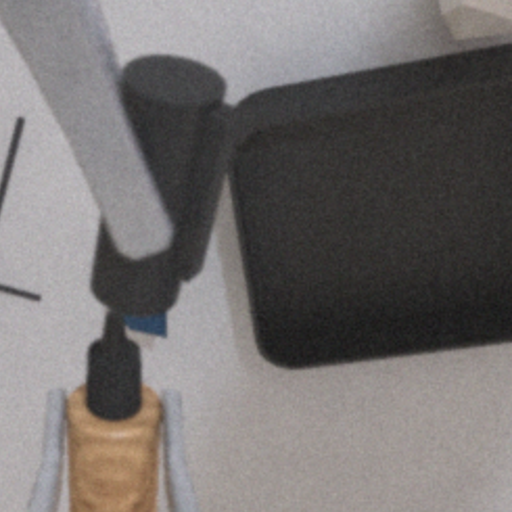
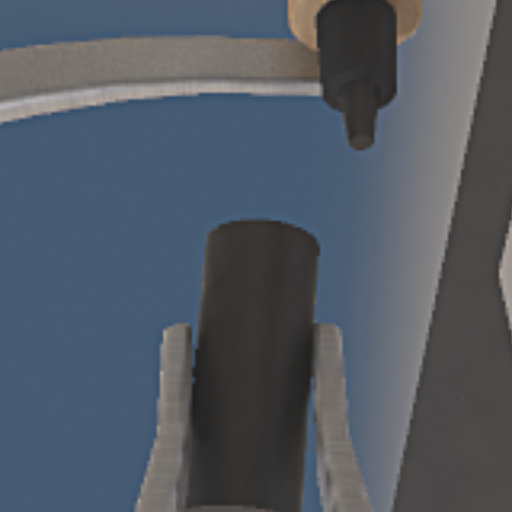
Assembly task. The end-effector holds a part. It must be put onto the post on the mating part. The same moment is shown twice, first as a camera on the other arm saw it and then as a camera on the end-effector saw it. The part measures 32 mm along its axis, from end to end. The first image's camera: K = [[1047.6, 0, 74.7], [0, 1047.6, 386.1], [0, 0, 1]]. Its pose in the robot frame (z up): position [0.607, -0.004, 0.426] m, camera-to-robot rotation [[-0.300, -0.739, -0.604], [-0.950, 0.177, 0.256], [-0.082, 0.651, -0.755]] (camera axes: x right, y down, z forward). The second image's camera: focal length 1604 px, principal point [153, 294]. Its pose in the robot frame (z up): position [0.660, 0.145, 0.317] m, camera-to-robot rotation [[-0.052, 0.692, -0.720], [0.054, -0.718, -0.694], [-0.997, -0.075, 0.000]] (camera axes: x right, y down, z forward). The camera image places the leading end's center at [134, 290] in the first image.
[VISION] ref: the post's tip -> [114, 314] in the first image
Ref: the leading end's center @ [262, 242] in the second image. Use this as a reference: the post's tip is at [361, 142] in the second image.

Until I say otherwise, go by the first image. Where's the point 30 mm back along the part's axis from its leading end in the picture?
[171, 96]
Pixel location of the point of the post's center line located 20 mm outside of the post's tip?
[115, 200]
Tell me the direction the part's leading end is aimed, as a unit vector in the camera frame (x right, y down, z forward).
[-0.11, 0.73, 0.68]
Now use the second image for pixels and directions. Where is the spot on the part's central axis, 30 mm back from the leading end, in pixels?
[242, 499]
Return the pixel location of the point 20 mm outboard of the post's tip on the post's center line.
[367, 293]
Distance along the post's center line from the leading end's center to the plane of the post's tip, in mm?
11.9 mm
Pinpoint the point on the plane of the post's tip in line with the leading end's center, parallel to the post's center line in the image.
[262, 155]
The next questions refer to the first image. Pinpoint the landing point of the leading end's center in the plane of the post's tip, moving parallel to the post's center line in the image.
[132, 357]
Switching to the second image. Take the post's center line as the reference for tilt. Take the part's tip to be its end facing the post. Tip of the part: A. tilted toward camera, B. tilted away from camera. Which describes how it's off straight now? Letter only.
A
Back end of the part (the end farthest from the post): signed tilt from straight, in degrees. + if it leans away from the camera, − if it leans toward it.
7.3°
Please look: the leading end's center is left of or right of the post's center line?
left
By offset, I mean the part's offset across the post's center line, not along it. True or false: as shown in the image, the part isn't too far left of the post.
False
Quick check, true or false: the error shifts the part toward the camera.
False
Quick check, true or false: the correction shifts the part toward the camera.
True
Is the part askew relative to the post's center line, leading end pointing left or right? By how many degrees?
right, 4.8 degrees
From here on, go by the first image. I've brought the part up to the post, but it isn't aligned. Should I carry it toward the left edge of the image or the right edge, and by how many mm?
The left edge, 2.9 mm
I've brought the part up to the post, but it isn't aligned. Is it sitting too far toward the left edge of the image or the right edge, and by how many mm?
The right edge, 2.9 mm
